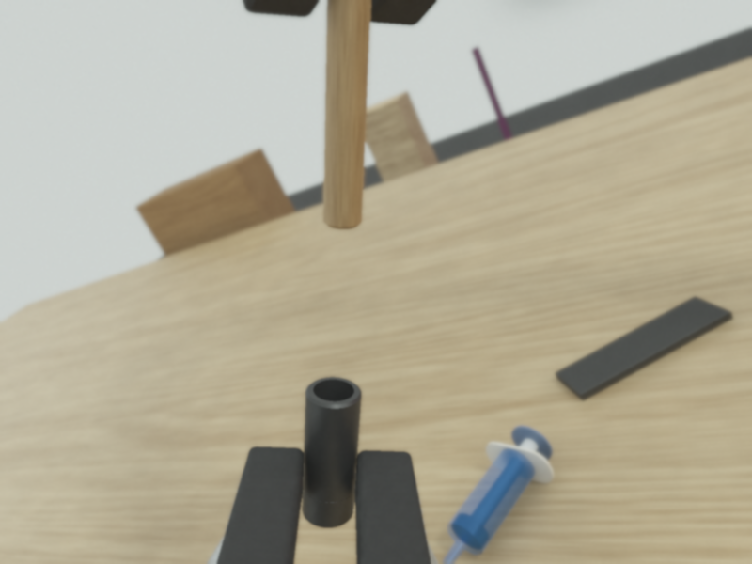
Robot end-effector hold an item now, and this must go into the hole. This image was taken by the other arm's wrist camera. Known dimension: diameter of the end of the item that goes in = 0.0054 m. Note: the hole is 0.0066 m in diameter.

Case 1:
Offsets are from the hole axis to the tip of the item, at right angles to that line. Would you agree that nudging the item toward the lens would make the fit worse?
Yes

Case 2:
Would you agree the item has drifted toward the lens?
Yes

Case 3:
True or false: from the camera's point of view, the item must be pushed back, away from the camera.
True
